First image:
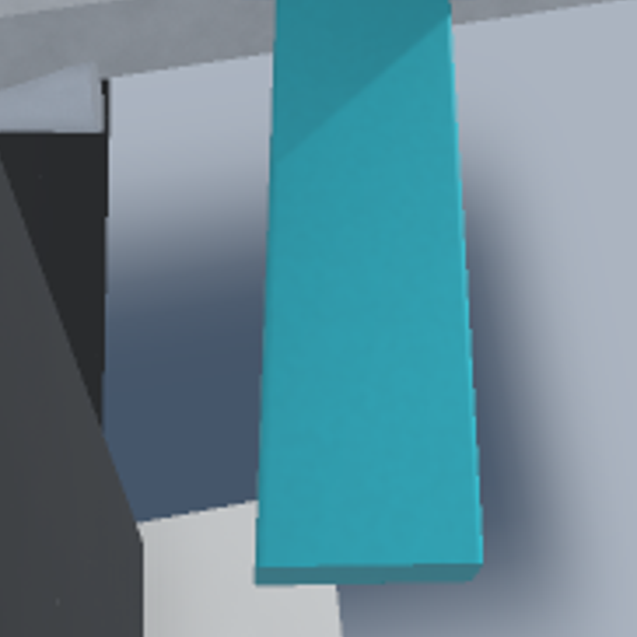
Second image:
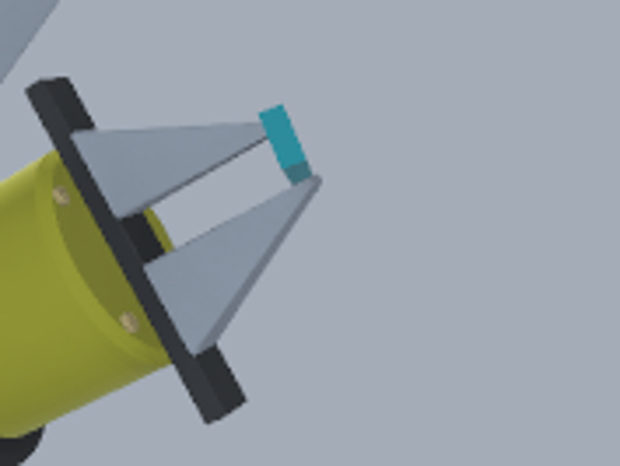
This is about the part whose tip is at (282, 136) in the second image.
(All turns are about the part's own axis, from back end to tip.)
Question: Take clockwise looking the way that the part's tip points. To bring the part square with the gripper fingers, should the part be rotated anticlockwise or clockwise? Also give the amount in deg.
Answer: Clockwise, 7°

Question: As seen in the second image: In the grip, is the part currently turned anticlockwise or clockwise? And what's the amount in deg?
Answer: Clockwise, 7°

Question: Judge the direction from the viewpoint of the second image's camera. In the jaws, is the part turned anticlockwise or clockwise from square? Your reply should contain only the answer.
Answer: Clockwise

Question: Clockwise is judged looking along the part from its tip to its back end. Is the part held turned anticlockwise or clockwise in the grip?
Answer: Clockwise
